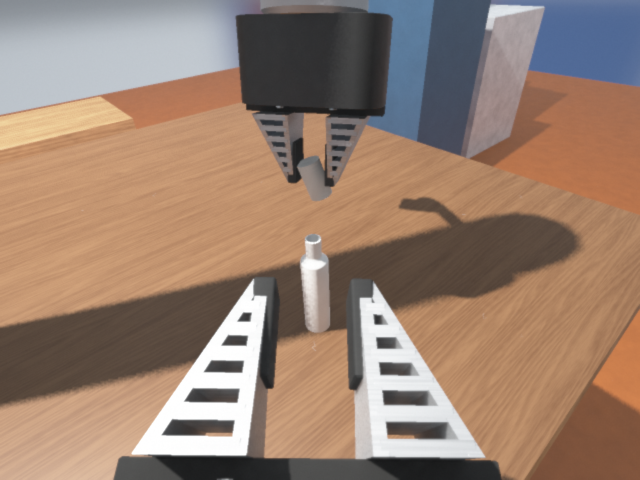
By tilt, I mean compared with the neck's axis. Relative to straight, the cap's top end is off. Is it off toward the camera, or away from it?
away

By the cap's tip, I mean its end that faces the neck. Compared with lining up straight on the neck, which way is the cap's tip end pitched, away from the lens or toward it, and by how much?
Toward the lens, 4°

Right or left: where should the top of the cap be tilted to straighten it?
right

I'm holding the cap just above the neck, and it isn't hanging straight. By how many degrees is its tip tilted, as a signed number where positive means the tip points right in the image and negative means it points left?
18°

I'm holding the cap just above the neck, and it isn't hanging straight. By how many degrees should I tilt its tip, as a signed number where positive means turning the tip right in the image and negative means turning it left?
-18°

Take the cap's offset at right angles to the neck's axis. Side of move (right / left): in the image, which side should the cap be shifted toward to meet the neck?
Left

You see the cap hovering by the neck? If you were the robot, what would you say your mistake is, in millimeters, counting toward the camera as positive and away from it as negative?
-27.6 mm
